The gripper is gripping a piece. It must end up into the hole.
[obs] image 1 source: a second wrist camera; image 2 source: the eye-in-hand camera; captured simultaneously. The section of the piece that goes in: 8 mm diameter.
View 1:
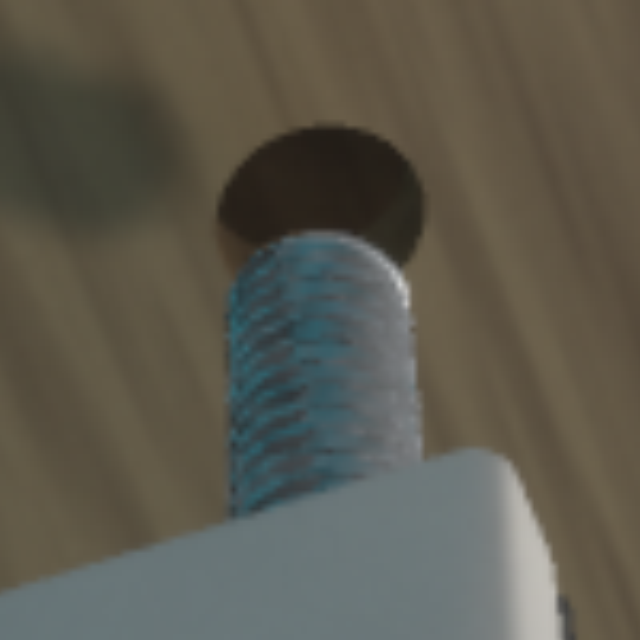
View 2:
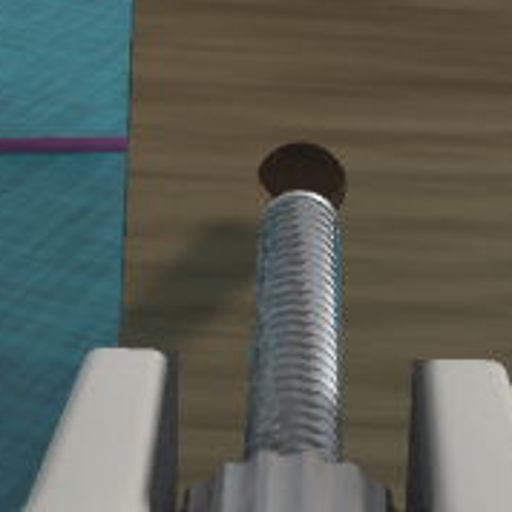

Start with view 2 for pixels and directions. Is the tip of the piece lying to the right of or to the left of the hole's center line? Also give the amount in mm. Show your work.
Tip at (299, 222), hole at (300, 185)
Gap along the axis ≈ 6.3 mm
Pushed straight in, it lands at (300, 195)
Its miss has a component of 0.3 px to the left
Scale that way ≈ 9.82 px/mm
Offset = 0.3 / 9.82 = 0.0 mm
=> 0.0 mm
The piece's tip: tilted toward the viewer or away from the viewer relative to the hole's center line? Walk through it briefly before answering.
Tip at (299, 222)
30 mm back along its center line: (293, 426)
If it were straight, that would be at (294, 384)
The difference has a component of 43.7 px away from the viewer
At about 11.14 px/mm, that's 43.7 / 11.14 = 3.9 mm
Its rear end leans asin(3.9 / 30) = 7° that way, so its tip points toward the viewer
=> Toward
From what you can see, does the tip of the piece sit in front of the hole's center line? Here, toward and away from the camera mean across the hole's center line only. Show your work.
View 2: tip at (299, 222), hole at (300, 185)
View 1: tip at (317, 304), hole at (320, 219)
Let g be the gap along the axis, d the offset away from view 2's camera, and s the offset to the right in view 2
s ≈ 0.0 mm
In view 2 it looks 3.6 mm out along the axis: 0.41 g + 0.91 d = 3.6
In view 1 it looks 3.4 mm out along the axis: 0.53 g + 0.09 d + 0.85 s = 3.4
Solving: g = 6.2 mm, d = 1.2 mm
=> No
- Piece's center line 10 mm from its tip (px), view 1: (324, 447)
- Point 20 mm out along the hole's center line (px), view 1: (397, 479)
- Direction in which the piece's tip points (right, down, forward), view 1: [-0.04, -0.44, 0.90]
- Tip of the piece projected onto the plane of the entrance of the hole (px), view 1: (296, 228)
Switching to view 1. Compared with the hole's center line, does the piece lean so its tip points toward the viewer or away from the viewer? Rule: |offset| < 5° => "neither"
neither
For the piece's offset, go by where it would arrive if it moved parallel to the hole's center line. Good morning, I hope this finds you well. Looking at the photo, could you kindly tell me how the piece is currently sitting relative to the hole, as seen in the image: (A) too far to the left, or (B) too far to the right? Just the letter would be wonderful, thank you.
A
